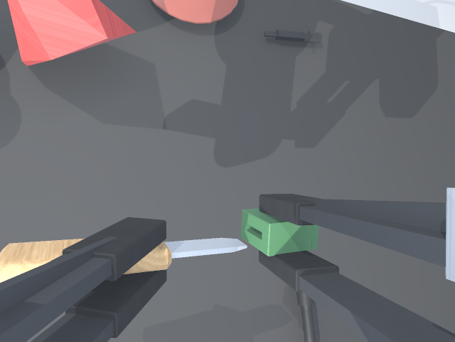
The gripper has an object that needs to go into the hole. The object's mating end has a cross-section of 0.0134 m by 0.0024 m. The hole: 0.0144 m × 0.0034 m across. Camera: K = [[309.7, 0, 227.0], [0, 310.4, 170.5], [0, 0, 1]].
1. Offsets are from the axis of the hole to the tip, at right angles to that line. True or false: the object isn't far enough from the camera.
False
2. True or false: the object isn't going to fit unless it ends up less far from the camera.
True
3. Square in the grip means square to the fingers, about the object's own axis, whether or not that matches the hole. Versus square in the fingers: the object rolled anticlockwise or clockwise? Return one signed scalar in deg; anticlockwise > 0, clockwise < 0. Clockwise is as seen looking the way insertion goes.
0
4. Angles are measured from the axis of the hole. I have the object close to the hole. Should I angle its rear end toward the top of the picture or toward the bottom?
Bottom
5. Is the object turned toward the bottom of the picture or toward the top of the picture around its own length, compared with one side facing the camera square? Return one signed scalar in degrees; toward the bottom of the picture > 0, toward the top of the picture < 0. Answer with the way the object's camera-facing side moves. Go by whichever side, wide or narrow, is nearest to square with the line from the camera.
21
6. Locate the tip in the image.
(242,243)
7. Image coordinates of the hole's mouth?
(253,231)
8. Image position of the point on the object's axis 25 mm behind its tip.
(192,247)
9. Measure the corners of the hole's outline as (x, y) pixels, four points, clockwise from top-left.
(246,223), (262,232), (261,240), (246,230)
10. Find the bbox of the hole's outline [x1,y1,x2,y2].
[246, 223, 262, 240]
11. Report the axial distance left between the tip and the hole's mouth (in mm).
2.1
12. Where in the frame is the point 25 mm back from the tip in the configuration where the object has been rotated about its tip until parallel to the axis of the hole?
(192,249)
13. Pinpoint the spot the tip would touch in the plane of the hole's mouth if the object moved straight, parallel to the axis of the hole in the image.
(245,242)
